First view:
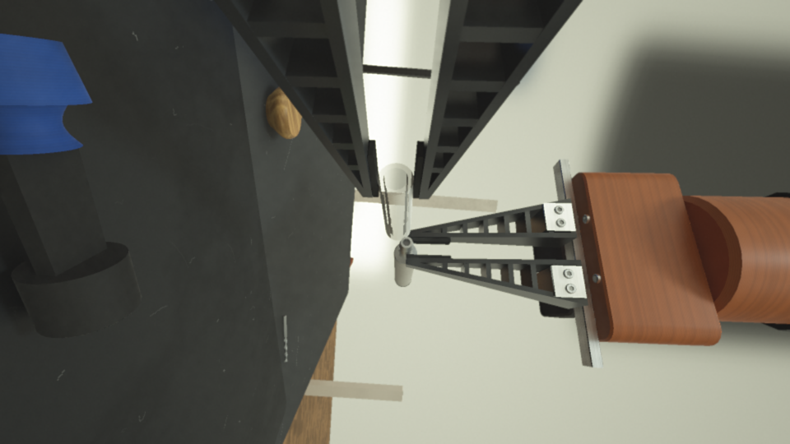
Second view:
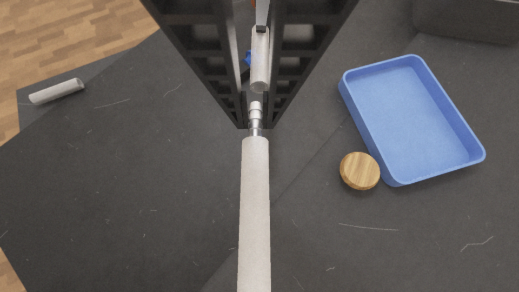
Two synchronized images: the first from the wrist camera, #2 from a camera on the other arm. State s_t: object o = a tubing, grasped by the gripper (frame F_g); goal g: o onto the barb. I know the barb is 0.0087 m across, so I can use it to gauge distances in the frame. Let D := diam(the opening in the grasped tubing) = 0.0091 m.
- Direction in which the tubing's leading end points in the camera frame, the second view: [-0.01, 0.92, -0.39]
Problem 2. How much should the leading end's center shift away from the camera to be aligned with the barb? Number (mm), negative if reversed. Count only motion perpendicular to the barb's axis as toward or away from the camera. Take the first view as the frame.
-2.4
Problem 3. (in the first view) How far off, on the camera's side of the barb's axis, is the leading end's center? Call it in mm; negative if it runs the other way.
-2.4
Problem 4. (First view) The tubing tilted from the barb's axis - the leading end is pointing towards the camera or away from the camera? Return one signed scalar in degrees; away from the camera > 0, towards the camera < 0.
-1
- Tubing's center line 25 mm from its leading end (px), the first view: (397, 210)
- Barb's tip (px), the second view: (255, 104)
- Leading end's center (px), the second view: (259, 87)
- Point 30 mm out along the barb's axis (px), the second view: (255, 66)
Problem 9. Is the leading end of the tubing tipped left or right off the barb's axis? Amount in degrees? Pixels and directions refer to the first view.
1° right
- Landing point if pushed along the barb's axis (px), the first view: (397, 237)
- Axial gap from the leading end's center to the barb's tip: 16.4 mm
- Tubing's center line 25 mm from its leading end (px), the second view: (259, 59)
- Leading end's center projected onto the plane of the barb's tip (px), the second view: (259, 108)
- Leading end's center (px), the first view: (397, 228)
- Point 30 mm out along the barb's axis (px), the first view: (408, 224)
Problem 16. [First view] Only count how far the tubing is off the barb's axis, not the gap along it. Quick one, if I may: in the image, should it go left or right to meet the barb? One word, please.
right
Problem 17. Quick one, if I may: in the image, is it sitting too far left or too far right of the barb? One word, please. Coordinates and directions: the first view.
left
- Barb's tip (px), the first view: (406, 242)
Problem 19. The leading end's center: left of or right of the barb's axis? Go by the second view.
Right
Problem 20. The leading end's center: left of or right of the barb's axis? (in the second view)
Right
